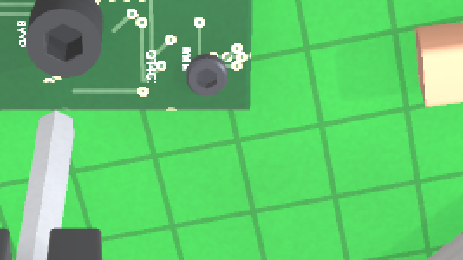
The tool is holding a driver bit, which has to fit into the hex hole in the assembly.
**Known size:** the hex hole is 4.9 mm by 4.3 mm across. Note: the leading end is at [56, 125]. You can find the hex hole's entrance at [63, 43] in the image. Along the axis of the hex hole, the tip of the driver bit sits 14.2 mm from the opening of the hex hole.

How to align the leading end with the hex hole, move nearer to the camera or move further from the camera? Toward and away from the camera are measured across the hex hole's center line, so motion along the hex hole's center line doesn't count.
Nearer

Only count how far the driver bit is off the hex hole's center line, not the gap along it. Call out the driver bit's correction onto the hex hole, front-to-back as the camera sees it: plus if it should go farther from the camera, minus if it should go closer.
-3.2 mm

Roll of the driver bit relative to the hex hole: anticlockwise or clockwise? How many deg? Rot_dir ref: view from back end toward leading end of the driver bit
0 degrees

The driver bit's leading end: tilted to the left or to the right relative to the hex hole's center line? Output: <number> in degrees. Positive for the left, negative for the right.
0
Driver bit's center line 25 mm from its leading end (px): [38, 247]
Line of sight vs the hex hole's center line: 26 degrees
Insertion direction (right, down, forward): [0.00, -0.59, 0.81]
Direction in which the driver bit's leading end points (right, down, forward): [0.01, -0.59, 0.81]
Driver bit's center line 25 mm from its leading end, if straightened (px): [40, 246]
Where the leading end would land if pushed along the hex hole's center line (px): [64, 68]
